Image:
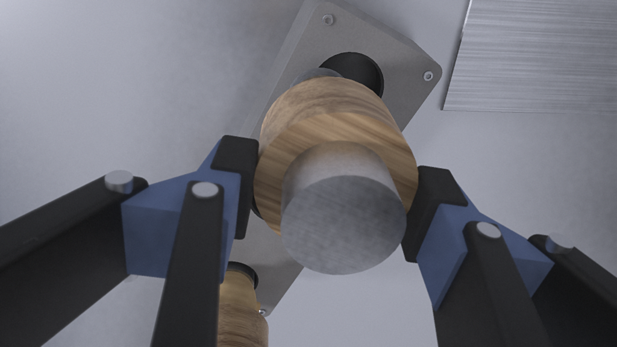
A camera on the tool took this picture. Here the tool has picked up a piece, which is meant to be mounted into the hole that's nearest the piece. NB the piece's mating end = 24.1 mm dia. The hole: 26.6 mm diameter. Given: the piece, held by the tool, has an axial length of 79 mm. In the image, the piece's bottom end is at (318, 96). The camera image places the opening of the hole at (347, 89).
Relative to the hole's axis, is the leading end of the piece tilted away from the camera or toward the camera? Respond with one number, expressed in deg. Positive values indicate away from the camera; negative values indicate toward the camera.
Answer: 3
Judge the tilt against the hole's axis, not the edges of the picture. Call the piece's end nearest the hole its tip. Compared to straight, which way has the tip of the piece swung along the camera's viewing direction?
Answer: Away from the camera
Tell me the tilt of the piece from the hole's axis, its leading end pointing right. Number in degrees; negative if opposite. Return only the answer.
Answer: 1
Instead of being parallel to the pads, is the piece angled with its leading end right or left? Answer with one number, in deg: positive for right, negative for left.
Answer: -2
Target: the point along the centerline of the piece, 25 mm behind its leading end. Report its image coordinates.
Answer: (323, 123)
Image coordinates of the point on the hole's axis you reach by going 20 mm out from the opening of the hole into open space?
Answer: (356, 111)
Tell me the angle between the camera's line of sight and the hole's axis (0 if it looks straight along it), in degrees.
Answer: 24
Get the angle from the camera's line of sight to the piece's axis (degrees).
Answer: 20
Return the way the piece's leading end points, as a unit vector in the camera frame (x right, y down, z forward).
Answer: [-0.04, -0.51, 0.86]
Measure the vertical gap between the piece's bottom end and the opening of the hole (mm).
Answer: 3.1
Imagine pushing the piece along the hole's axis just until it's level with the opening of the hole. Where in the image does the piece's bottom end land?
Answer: (317, 93)
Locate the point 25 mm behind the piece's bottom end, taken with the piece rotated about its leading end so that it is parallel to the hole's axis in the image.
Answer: (326, 126)
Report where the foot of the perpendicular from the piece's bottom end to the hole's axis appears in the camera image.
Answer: (348, 92)
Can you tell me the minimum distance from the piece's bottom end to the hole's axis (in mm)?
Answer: 11.4
